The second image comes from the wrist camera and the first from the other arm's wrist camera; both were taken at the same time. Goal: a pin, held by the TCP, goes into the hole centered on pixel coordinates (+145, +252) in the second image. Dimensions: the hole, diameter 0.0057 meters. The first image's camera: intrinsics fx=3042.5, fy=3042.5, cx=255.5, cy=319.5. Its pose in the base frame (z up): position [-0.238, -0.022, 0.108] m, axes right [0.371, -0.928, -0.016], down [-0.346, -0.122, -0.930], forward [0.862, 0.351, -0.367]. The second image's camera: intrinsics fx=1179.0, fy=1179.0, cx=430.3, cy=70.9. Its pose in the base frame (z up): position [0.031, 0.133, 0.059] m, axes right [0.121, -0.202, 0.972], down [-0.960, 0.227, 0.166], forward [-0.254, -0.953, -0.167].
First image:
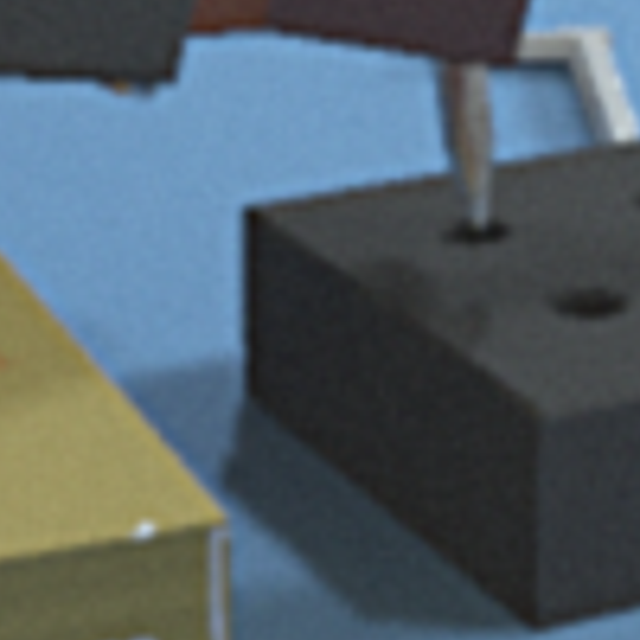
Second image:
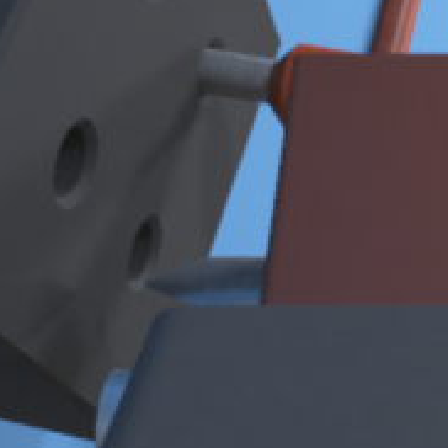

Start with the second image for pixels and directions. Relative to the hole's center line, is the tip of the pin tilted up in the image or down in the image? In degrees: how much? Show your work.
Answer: Tip at (148, 283)
10 mm back along its center line: (246, 284)
If it were straight, that would be at (262, 307)
The difference has a component of 19.5 px up in the image
At about 12.78 px/mm, that's 19.5 / 12.78 = 1.5 mm
Its rear end leans asin(1.5 / 10) = 9° that way, so its tip points down in the image
Final answer: down, 9°
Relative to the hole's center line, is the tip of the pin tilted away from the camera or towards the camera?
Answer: away
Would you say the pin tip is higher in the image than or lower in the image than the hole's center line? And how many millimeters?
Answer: lower, 2.5 mm
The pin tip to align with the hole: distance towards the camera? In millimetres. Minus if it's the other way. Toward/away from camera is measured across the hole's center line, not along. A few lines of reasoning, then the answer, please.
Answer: The second image: tip at (148, 283), hole at (145, 252)
The first image: tip at (480, 226), hole at (587, 303)
Let g be the gap along the axis, d the offset away from the second image's camera, and s the offset downward in the second image
s ≈ 2.5 mm
In the second image it looks 0.8 mm out along the axis: 0.93 g + 0.36 d = 0.8
In the first image it looks -8.9 mm across the axis (right is positive): 0.74 d - 0.68 s = -8.9
Solving: g = 4.6 mm, d = -9.7 mm
Final answer: -9.7
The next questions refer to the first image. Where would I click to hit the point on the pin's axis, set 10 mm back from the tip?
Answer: (464, 105)
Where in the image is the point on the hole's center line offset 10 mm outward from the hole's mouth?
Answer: (590, 185)
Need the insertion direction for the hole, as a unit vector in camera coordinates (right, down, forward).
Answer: [0.02, 0.93, 0.37]
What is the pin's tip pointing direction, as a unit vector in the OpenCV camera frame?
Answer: [0.13, 0.99, 0.00]
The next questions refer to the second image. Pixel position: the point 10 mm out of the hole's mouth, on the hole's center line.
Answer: (248, 273)
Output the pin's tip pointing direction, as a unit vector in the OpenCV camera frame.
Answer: [-0.88, 0.08, 0.46]
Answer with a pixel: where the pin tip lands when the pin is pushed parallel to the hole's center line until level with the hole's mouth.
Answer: (96, 272)
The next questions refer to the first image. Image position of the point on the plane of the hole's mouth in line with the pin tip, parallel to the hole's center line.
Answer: (479, 279)
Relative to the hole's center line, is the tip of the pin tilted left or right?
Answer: right
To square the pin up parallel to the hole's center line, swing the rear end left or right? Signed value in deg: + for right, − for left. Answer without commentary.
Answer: 9
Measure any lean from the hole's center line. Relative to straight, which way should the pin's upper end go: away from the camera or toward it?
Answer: Its upper end should go toward the camera.
